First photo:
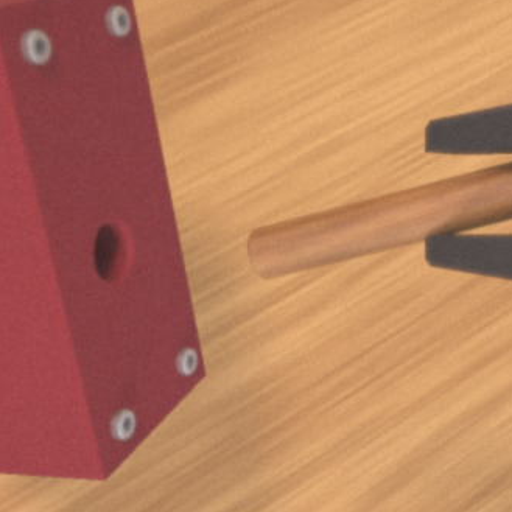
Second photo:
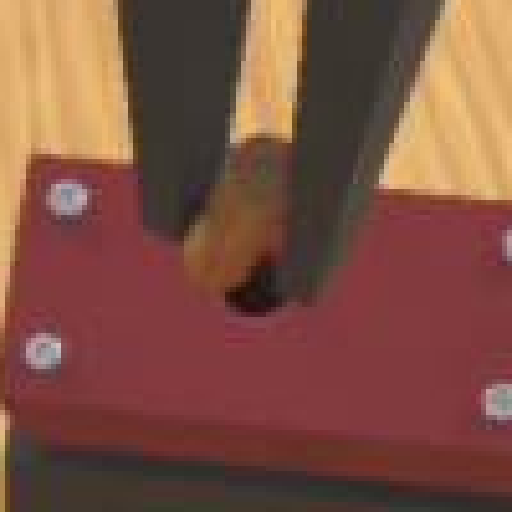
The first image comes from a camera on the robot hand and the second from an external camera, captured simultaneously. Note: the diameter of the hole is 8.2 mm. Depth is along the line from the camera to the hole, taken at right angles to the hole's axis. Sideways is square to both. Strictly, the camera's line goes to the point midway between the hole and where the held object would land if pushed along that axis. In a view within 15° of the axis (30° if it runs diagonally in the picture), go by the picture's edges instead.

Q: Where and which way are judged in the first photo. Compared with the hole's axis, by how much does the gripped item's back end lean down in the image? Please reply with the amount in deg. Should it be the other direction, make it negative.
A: -14

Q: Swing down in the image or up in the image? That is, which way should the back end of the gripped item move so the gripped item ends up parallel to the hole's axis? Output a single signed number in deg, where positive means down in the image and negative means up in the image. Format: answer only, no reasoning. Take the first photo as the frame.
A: 14

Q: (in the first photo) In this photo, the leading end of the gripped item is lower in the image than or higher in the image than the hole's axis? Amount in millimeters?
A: 0 mm

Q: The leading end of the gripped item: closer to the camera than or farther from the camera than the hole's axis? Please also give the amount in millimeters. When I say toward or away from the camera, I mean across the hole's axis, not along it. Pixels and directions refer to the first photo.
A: farther, 3 mm
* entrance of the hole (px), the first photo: (114, 251)
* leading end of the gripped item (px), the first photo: (259, 254)
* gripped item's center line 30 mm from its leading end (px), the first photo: (466, 201)
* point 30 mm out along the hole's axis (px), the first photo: (318, 253)
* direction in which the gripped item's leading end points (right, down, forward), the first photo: [-0.95, 0.24, 0.22]
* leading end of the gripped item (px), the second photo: (217, 257)
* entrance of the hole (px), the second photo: (254, 282)
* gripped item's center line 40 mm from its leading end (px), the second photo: (256, 185)
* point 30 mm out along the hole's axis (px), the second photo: (224, 202)
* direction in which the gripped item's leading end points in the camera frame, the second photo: [-0.13, 0.08, 0.99]
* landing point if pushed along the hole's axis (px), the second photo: (237, 307)
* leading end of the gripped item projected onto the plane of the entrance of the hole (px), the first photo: (129, 253)

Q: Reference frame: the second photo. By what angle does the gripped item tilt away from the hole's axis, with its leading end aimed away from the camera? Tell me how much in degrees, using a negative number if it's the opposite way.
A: 11

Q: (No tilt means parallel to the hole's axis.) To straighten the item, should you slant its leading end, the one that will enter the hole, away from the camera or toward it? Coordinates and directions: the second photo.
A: toward
